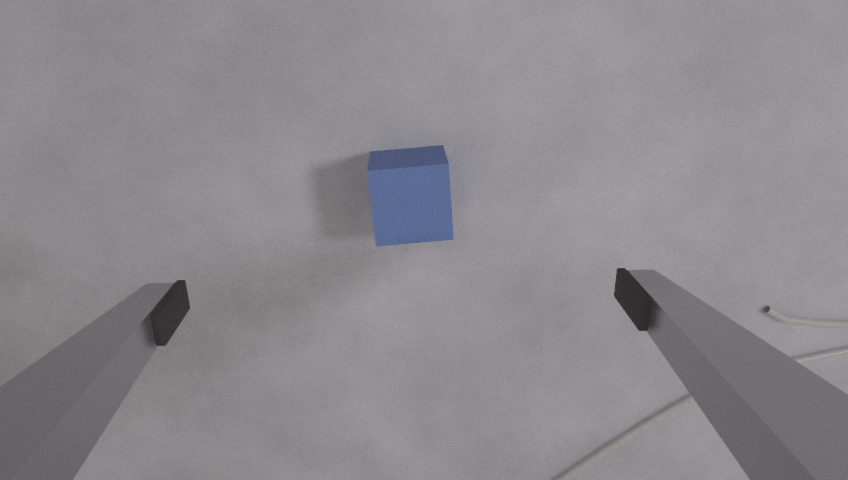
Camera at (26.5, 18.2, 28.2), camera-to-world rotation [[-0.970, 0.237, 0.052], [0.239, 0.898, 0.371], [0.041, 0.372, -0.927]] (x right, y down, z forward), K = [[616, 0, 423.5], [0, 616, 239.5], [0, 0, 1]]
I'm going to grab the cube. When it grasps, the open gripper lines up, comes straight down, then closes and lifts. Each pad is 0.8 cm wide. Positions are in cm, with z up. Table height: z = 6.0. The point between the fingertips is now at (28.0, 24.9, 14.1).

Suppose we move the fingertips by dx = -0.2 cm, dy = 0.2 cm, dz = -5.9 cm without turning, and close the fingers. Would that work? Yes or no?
Yes
